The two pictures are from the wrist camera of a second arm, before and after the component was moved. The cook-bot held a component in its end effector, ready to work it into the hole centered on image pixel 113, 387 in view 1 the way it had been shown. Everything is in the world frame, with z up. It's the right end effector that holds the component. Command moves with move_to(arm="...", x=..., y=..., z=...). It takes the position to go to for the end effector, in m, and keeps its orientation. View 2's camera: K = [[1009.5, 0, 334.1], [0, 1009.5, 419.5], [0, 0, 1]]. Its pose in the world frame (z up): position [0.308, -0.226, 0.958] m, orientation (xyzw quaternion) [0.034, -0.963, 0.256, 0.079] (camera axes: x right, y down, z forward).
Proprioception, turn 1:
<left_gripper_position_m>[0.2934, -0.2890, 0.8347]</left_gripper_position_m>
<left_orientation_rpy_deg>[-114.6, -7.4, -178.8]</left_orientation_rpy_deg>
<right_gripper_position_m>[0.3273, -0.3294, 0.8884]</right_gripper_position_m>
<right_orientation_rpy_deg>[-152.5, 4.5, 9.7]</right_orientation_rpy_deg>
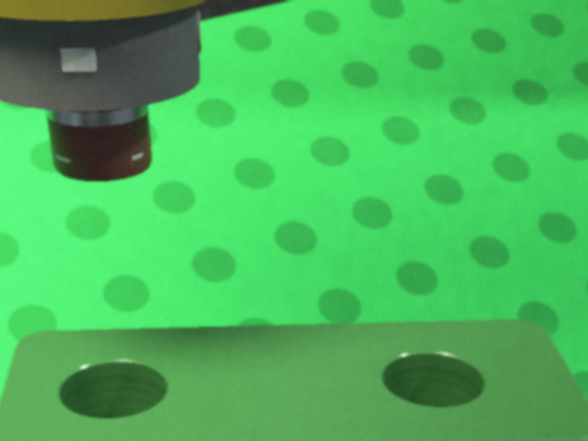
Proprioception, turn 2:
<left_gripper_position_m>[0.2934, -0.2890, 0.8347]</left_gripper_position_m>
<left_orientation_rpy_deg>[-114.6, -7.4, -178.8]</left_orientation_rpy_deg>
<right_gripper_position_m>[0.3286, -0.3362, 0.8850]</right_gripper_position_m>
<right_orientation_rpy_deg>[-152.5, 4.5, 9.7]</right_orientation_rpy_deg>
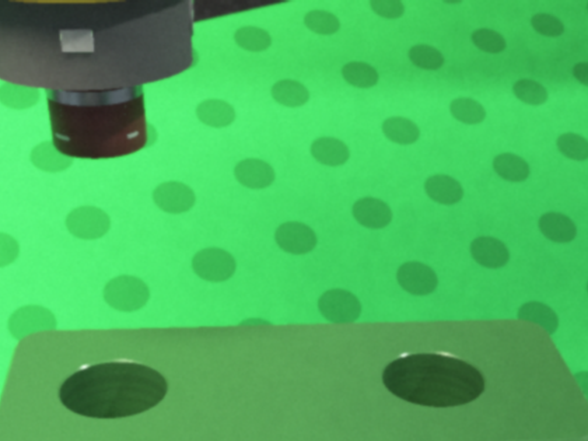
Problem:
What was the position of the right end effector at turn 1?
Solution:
[0.3273, -0.3294, 0.8884]
